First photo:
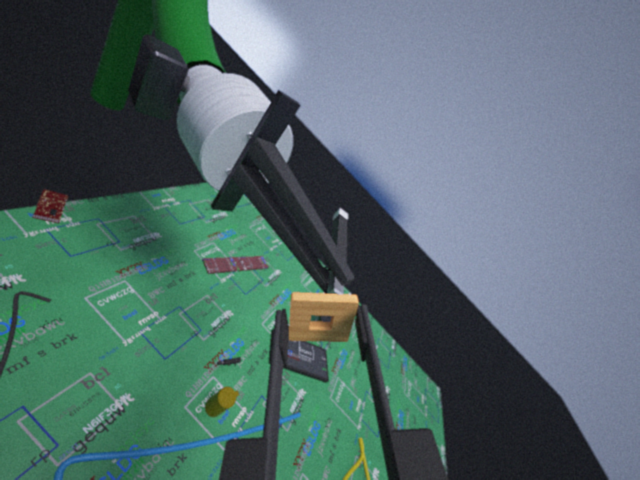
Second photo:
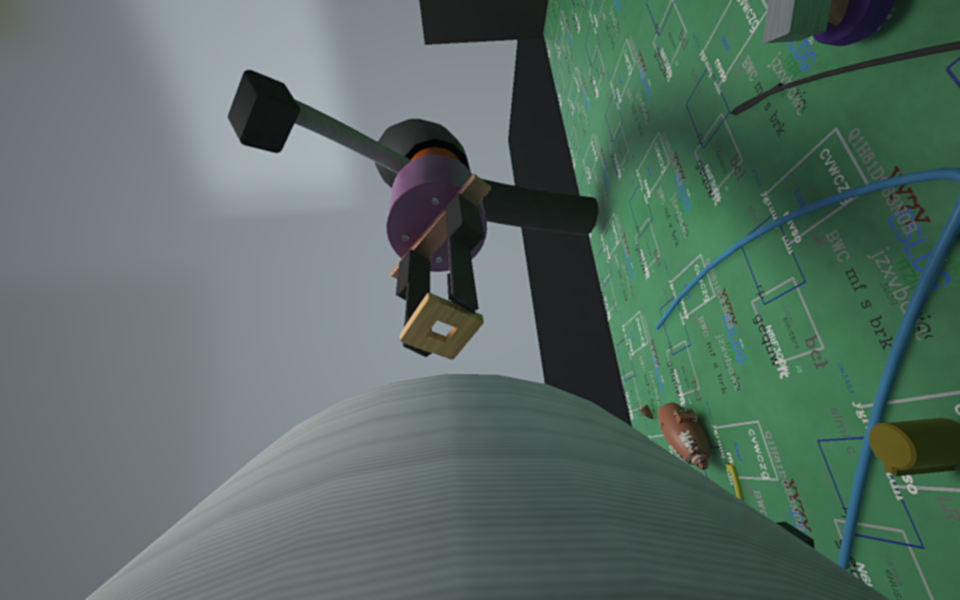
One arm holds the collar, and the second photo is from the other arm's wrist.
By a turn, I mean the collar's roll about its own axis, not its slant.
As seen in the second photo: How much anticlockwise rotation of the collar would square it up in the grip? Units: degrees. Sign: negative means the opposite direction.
-8
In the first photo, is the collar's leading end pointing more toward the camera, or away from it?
away
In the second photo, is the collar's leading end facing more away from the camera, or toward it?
toward
